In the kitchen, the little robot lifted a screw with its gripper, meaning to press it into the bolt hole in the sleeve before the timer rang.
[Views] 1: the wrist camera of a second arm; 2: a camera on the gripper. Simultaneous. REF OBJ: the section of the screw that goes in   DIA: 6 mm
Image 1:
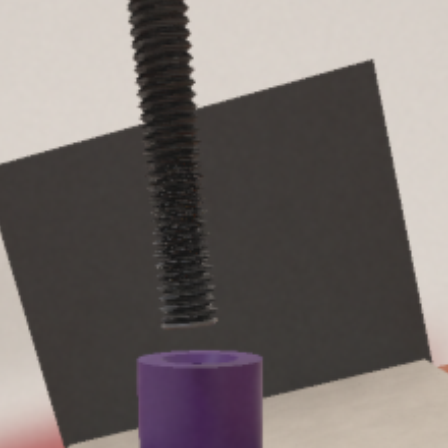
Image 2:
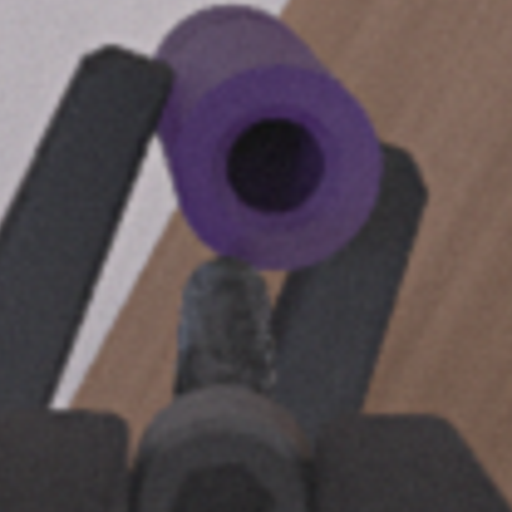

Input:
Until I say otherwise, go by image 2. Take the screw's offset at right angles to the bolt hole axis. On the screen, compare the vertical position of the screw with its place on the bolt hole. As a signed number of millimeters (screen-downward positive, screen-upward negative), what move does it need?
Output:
-7.7 mm
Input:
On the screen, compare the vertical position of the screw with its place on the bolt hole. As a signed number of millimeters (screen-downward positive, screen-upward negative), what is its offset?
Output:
+7.7 mm
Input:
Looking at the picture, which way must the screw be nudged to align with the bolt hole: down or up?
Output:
Up
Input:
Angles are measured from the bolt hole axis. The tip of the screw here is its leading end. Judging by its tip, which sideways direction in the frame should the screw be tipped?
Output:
Left
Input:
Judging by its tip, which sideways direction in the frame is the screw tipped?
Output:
Right
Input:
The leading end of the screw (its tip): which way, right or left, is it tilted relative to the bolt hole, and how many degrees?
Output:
Right, 5°
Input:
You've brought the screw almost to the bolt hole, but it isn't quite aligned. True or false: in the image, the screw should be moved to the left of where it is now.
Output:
False
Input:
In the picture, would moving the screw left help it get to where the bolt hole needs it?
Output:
No
